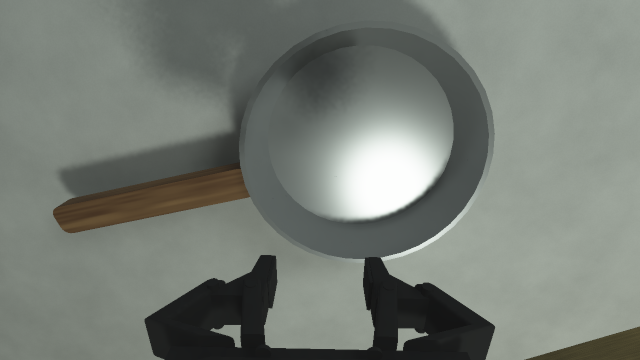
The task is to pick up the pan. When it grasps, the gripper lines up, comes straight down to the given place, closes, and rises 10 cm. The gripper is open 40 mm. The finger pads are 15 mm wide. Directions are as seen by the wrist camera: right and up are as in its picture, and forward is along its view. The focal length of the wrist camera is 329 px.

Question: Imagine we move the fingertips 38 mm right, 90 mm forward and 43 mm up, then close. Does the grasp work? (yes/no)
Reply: no
